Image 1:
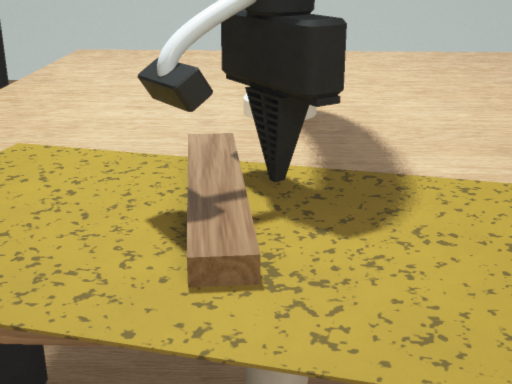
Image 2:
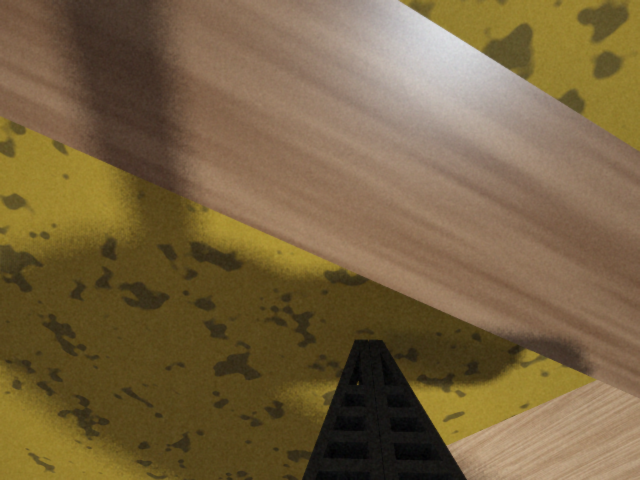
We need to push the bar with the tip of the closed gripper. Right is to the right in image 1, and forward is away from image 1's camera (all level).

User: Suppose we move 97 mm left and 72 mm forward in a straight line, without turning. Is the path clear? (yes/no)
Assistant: no
